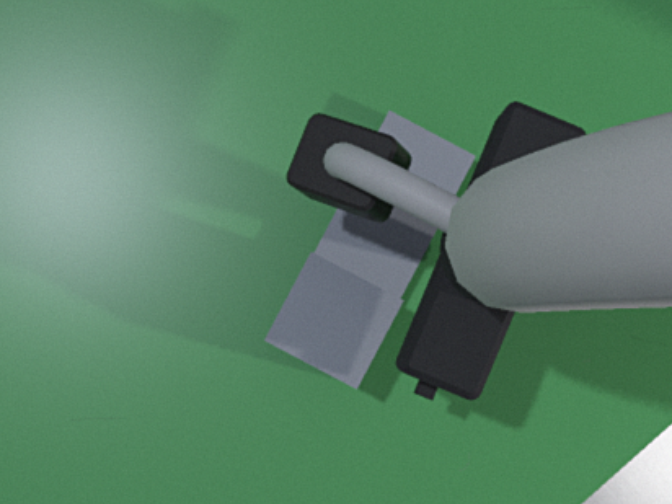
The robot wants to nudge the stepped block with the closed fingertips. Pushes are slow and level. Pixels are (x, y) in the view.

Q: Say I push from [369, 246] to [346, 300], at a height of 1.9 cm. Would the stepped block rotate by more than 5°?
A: No.
